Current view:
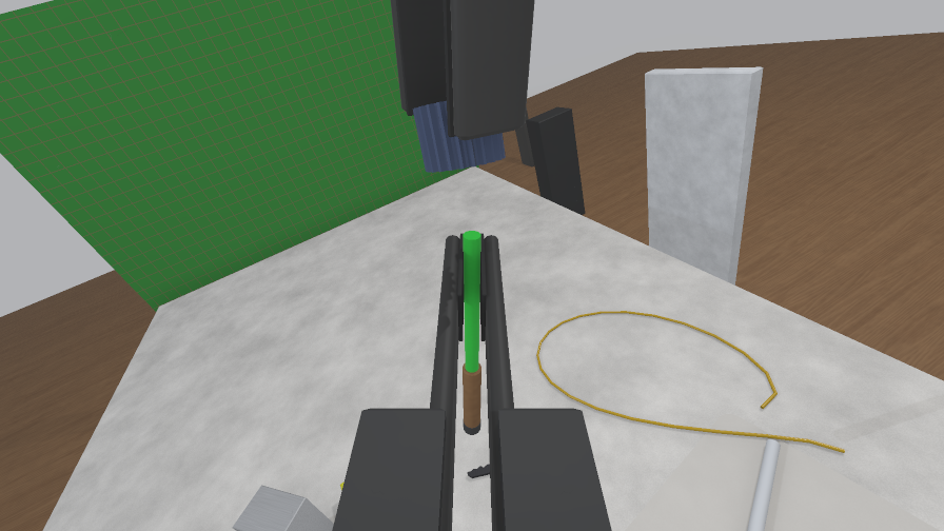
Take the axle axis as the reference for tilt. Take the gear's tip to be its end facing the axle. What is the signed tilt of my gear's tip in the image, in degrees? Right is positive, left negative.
10°

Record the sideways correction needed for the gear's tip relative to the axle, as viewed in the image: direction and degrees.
Left, 10°

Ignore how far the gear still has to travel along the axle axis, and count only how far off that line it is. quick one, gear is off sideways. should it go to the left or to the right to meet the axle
to the right

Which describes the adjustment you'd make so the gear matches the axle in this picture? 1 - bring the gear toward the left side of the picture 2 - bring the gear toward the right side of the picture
2

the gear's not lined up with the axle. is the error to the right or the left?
to the left

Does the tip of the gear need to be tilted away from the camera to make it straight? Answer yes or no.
yes

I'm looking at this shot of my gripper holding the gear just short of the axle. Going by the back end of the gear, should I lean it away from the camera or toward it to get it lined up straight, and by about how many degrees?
Toward the camera, 16°

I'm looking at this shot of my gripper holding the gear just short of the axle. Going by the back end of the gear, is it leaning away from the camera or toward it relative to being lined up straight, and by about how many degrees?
Away from the camera, 16°
